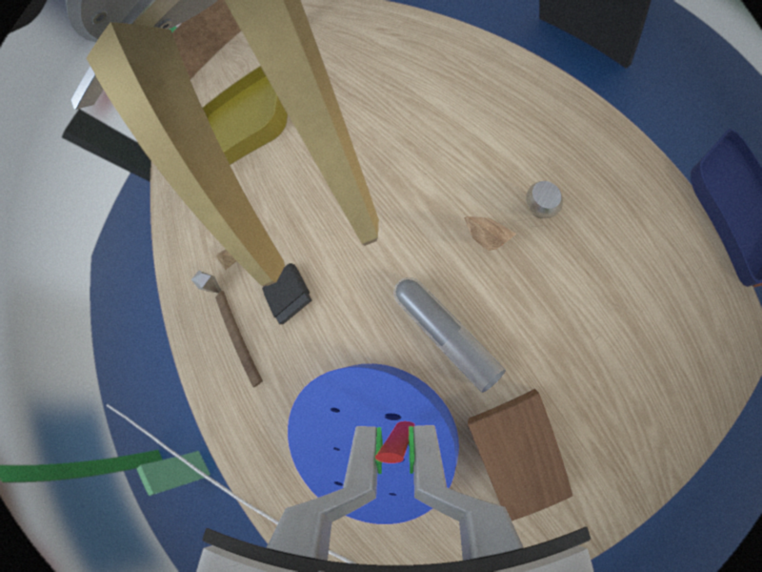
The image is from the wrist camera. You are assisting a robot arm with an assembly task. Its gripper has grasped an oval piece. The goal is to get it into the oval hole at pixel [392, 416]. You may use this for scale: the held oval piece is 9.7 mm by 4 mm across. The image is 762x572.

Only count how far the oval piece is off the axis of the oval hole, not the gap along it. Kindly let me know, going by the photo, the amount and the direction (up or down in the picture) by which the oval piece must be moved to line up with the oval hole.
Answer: Up, 1 mm
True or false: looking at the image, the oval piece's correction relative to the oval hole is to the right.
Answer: False
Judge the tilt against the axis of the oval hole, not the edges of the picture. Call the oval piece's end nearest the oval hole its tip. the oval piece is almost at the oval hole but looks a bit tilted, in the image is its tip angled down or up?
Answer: its tip is angled down.
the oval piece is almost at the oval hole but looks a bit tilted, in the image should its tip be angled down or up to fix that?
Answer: its tip should be angled up.
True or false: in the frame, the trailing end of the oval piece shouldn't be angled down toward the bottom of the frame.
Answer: False
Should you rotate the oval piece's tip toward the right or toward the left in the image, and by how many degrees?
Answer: Toward the right, 8.5°
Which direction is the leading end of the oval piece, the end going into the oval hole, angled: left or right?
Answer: left
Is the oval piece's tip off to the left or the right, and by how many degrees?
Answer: The left, 8.5°
